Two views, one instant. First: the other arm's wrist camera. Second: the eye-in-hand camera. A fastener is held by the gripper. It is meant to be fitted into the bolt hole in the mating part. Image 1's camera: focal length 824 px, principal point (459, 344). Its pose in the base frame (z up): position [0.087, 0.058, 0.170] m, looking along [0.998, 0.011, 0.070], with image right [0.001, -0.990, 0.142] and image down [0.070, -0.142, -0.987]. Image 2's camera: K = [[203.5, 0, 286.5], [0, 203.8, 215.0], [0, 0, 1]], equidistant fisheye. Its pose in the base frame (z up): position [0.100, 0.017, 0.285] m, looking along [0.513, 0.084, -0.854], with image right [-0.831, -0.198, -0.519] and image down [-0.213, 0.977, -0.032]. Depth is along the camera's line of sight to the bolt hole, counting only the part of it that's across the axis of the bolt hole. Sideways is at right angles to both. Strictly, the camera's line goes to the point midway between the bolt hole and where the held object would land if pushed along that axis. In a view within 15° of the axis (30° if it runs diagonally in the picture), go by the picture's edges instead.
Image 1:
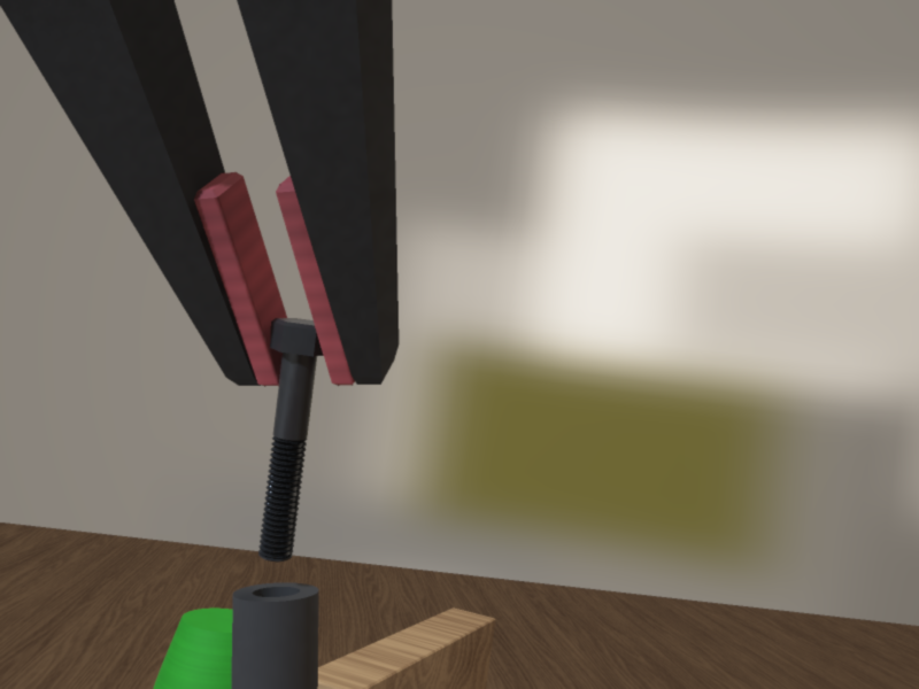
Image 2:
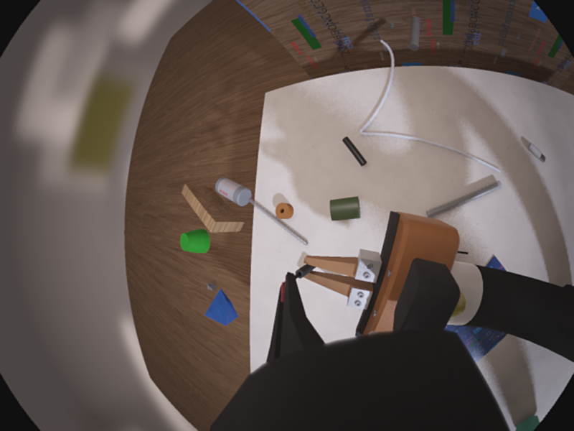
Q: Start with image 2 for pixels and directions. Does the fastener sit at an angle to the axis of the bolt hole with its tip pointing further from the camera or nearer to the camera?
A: further
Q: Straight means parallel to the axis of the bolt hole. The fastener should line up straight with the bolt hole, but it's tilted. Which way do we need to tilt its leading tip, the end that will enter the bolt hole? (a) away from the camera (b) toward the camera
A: b
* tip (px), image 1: (275, 555)
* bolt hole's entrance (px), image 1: (276, 591)
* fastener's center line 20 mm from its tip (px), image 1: (303, 327)
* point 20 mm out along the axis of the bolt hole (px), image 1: (279, 360)
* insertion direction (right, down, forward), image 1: [0.00, 1.00, -0.07]
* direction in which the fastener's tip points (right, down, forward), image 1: [-0.14, 0.98, 0.10]
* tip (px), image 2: (297, 275)
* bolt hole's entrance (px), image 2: (299, 274)
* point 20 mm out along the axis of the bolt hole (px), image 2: (284, 284)
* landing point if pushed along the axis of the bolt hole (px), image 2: (299, 274)
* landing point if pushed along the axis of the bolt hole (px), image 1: (274, 591)
